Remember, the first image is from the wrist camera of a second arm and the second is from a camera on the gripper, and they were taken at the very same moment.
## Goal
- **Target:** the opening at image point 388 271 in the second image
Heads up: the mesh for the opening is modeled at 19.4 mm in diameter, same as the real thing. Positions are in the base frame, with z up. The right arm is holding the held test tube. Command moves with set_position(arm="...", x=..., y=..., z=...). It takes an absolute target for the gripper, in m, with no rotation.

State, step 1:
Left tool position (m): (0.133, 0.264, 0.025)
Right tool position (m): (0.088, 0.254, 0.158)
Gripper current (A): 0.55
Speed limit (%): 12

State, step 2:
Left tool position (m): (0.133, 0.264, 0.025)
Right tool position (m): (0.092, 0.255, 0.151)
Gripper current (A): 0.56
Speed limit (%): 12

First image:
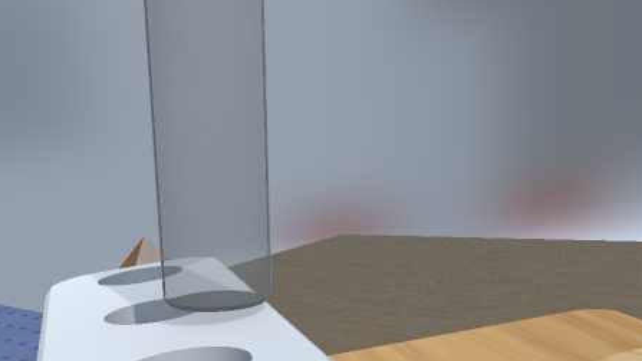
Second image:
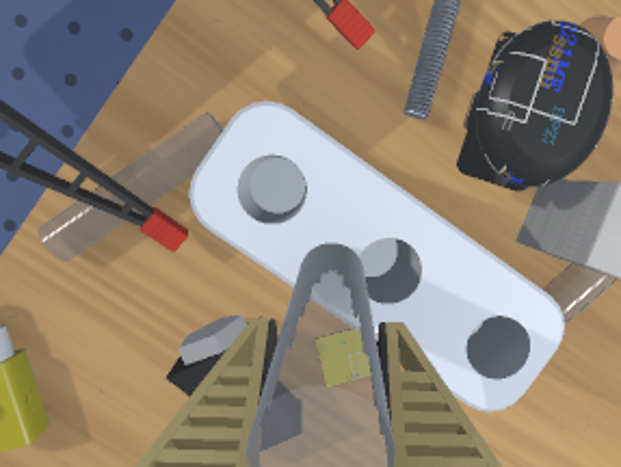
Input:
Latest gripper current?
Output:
0.56 A

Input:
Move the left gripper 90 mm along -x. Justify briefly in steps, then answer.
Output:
Now at (0.133, 0.264, 0.025)
Move by (-0.090, 0.000, 0.000)
x: 0.133 - 0.090 = 0.043
y: 0.264 + 0.000 = 0.264
z: 0.025 + 0.000 = 0.025
Answer: set_position(arm="left", x=0.043, y=0.264, z=0.025)
